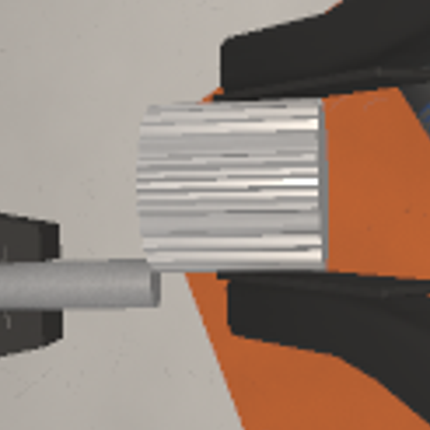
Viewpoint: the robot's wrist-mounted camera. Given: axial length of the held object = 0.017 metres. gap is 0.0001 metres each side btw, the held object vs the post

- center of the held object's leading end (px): (155, 188)
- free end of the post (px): (156, 283)
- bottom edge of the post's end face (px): (157, 308)
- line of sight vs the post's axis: 77°
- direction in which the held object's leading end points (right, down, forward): [-0.97, 0.03, 0.22]

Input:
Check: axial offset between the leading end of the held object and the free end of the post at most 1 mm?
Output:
yes
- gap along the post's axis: 0 mm
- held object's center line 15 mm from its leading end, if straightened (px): (301, 182)
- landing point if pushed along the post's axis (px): (153, 188)

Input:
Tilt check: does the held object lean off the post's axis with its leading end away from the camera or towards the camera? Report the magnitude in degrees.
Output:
0°

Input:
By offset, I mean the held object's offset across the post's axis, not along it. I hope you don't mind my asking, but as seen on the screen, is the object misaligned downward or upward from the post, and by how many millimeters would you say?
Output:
Upward, 10 mm
